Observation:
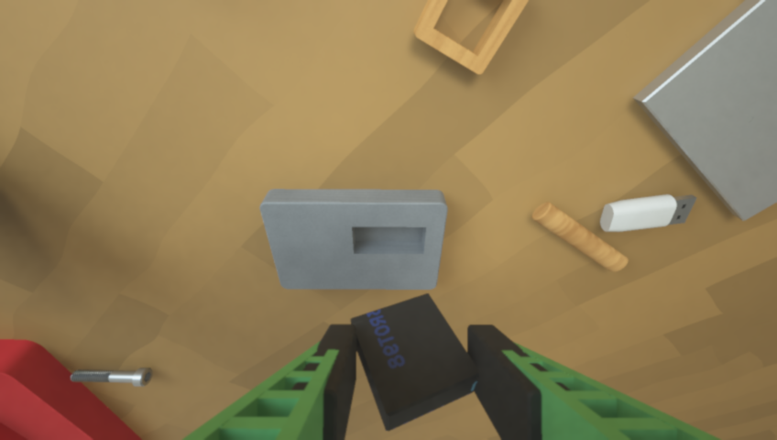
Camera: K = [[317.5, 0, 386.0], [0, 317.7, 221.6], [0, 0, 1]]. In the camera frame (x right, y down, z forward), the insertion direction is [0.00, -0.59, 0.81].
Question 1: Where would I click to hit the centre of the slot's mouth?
[388, 240]

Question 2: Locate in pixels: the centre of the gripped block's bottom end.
[389, 313]

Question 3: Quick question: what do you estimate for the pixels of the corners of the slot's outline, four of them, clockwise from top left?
[351, 226], [426, 227], [423, 254], [353, 253]

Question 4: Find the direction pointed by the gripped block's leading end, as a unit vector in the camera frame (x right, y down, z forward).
[-0.38, -0.57, 0.73]

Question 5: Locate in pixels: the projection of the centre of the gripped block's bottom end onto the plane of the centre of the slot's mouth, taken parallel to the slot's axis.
[388, 231]

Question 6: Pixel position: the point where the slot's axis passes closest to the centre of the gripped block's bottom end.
[389, 323]

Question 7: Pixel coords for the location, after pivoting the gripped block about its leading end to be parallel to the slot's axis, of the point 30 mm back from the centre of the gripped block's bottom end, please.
[391, 406]

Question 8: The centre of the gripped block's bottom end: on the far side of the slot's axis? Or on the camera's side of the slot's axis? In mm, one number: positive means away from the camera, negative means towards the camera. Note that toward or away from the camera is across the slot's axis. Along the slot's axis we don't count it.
-5.4

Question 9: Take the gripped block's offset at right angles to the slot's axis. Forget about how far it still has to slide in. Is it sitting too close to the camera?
Yes

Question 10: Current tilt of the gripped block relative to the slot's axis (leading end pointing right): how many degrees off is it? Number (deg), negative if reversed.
-22

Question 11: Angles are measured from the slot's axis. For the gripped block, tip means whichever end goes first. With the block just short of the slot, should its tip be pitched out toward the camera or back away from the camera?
Back away from the camera

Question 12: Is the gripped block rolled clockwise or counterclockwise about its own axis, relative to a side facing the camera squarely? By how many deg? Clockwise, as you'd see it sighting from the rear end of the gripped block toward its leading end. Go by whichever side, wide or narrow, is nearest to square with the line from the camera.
clockwise, 17°
